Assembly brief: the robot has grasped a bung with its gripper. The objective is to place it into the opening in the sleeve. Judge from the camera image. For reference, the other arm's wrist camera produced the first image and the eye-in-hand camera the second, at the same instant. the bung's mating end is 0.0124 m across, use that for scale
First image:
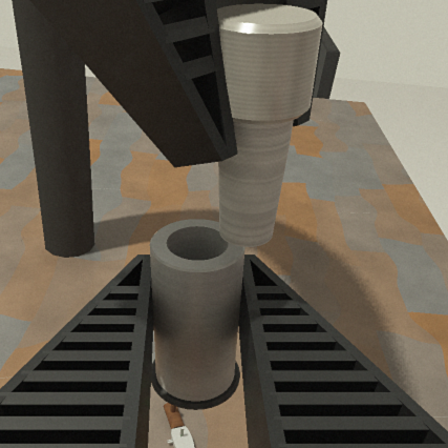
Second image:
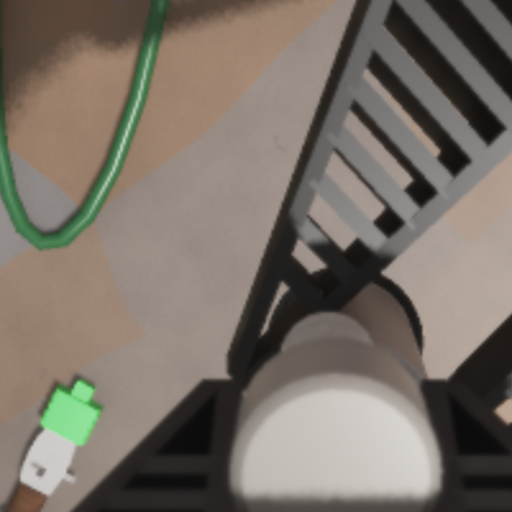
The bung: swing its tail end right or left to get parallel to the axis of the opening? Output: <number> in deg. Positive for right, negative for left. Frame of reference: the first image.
0

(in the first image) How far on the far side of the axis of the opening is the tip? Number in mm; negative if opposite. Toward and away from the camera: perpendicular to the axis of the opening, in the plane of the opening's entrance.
-4

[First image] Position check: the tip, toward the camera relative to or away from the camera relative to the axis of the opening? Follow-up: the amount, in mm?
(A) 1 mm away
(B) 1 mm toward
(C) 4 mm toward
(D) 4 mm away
C

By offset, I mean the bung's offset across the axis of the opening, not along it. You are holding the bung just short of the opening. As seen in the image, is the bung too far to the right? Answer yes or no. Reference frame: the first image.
Yes

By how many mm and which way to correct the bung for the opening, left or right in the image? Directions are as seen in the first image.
10 mm left

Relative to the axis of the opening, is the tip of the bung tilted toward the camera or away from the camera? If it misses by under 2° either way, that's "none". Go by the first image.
none
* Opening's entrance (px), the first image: (197, 242)
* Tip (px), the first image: (245, 232)
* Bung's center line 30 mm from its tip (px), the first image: (259, 72)
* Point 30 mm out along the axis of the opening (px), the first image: (199, 97)
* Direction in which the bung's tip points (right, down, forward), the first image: [0.00, 0.79, 0.61]
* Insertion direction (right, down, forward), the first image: [0.00, 0.79, 0.61]
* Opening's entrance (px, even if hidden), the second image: (354, 428)
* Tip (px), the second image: (327, 358)
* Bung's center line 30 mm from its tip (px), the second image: (333, 446)
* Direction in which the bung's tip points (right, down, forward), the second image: [0.00, -0.37, 0.93]
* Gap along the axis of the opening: 5 mm
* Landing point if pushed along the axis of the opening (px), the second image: (327, 346)
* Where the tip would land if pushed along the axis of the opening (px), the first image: (244, 254)

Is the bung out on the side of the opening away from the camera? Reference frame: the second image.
No

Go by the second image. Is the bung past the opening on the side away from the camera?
No
